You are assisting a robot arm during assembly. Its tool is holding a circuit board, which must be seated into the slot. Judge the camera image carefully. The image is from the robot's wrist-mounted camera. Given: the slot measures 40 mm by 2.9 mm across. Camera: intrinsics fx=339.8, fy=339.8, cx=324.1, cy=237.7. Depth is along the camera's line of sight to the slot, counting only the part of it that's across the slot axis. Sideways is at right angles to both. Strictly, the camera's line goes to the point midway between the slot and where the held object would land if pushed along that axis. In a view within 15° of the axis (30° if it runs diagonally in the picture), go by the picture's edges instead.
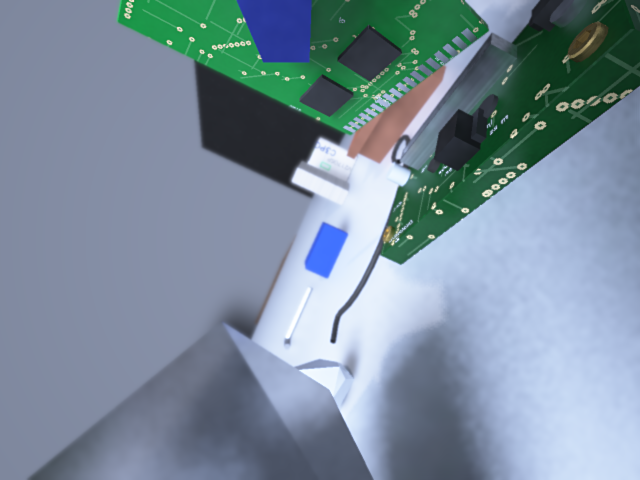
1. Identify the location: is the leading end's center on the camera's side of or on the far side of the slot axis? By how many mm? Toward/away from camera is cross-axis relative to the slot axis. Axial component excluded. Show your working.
Leading end at (406, 90), slot at (437, 107)
Gap along the axis ≈ 13.0 mm
Pushed straight in, it lands at (456, 116)
Its miss has a component of 20.0 px towards the camera
Scale that way ≈ 0.98 px/mm
Offset = 20.0 / 0.98 = 20.4 mm
=> Camera's side, 20.4 mm
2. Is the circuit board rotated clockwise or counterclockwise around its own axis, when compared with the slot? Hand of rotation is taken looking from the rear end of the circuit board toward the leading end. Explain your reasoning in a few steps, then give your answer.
Across its leading end, its midline runs from (351, 133) to (488, 28)
Matched to the slot, that would run from (351, 137) to (487, 23)
So it's rolled about 4° clockwise
=> Clockwise
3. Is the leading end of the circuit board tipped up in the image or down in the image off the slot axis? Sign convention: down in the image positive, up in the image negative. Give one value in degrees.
4
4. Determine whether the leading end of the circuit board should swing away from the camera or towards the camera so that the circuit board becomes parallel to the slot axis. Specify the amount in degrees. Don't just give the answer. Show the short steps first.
If it were straight, the circuit board would be seen about 82° from end-on
It's seen about 53° from end-on
Its rear end leans 82 - 53 = 29° towards the camera, so its leading end points away from the camera
=> Towards, 29°
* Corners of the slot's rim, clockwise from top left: (487, 39), (487, 46), (402, 156), (403, 150)
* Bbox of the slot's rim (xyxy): [402, 39, 487, 156]
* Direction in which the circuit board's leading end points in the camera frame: [0.80, 0.20, 0.57]
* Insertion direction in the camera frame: [0.91, 0.41, 0.11]
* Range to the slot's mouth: 10.8 cm
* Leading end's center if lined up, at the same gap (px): (397, 87)
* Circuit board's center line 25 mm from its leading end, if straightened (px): (306, 38)
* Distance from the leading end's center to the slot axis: 20.3 mm
